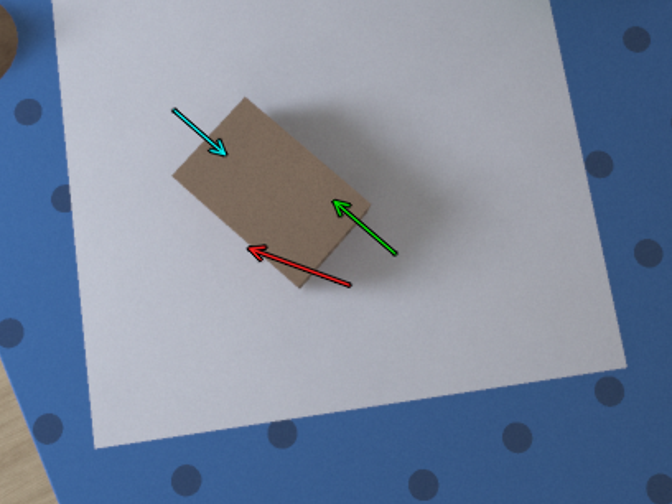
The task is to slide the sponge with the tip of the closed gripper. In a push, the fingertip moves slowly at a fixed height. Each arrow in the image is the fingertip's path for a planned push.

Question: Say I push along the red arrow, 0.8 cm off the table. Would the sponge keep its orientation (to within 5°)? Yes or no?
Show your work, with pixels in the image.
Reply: The push goes from (349, 285) to (250, 248).
In the image, it goes mostly left.
The center of mass is at (273, 194).
The push's line passes below the center of mass.
Pushing left, below the center of mass, turns it clockwise.
Answer: No
